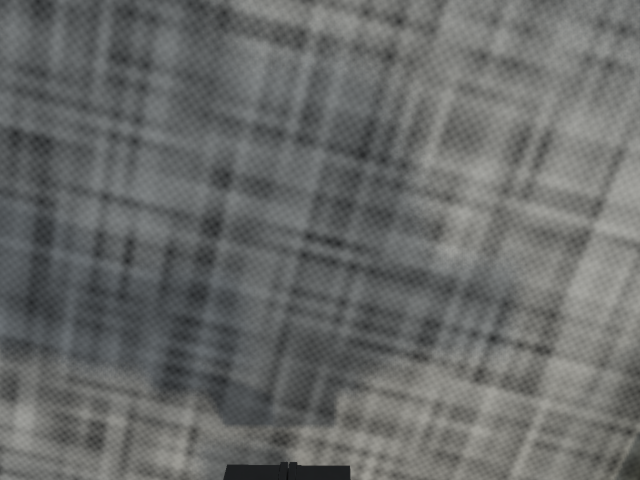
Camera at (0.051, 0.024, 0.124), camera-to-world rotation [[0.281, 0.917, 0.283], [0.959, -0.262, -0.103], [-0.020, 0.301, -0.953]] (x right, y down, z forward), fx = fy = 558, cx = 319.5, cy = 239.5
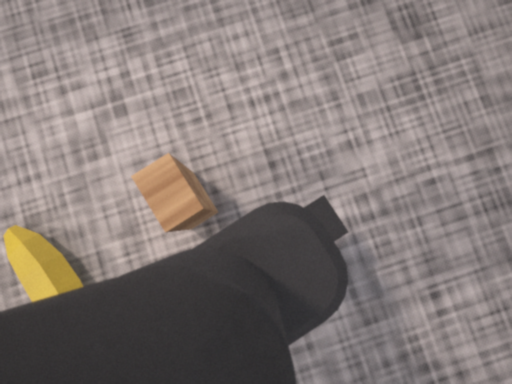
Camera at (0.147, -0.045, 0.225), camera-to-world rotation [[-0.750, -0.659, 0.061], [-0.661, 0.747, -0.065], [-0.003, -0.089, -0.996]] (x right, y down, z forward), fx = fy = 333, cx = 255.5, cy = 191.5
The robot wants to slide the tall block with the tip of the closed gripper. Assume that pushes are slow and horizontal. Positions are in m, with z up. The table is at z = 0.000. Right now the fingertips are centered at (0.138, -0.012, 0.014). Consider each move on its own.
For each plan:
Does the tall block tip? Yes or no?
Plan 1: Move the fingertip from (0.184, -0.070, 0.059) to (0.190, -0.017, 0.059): Yes
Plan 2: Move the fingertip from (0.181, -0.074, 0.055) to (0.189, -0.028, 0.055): Yes
